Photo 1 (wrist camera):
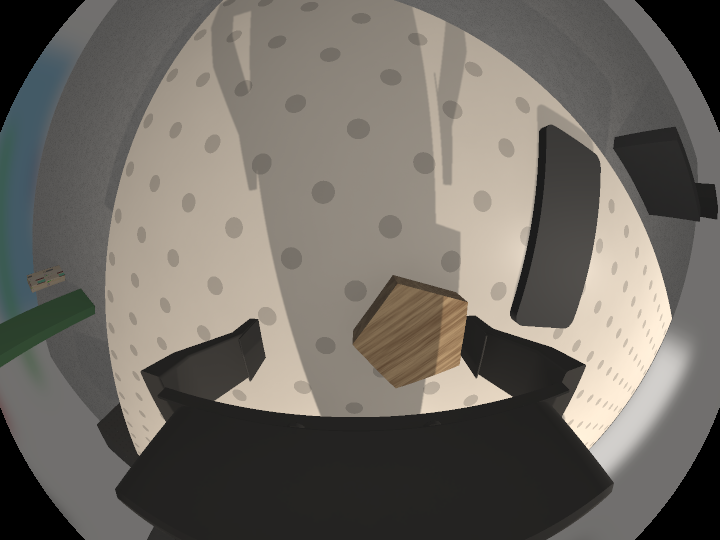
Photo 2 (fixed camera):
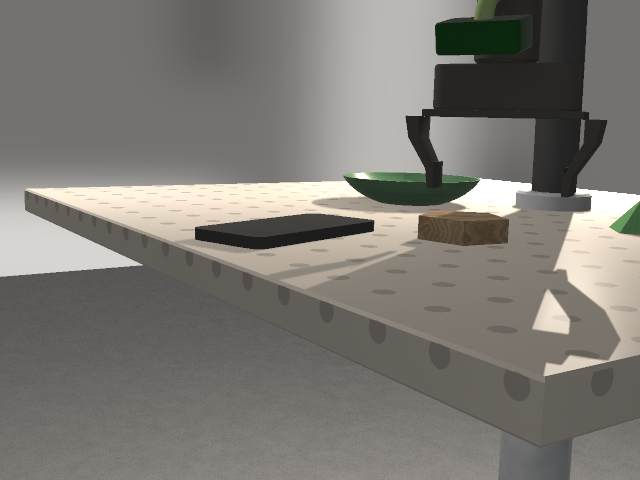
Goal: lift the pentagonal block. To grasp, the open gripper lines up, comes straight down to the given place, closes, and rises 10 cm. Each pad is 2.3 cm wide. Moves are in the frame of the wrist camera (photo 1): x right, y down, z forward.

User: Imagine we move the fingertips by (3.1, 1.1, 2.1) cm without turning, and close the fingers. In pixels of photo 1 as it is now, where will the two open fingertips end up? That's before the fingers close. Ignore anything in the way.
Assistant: (325, 350) and (491, 340)

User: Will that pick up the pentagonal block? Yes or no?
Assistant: No
